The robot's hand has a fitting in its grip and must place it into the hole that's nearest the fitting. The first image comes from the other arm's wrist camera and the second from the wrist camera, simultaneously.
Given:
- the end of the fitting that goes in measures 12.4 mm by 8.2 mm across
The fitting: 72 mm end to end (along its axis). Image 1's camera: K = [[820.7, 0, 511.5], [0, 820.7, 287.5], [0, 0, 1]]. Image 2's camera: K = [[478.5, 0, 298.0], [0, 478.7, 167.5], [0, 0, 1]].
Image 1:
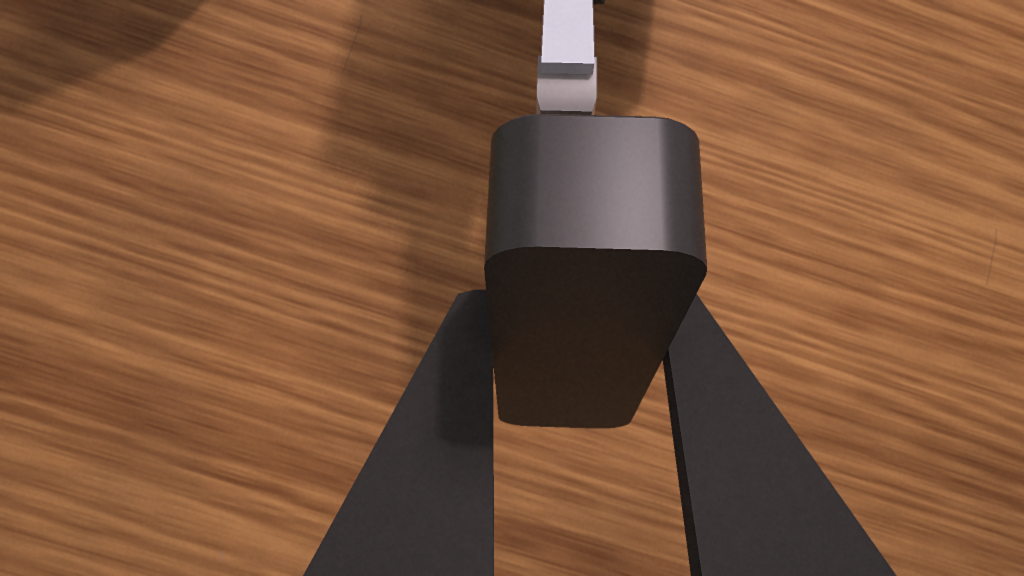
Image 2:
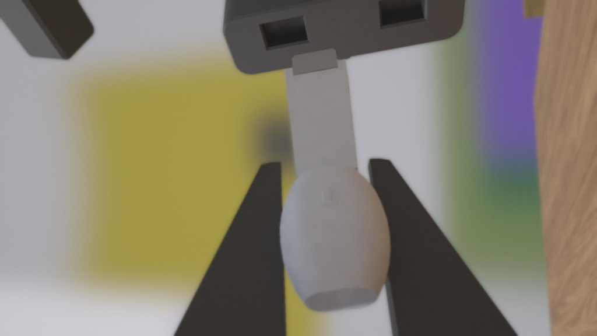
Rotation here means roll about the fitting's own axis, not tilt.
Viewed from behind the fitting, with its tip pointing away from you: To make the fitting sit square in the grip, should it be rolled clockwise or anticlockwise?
Clockwise
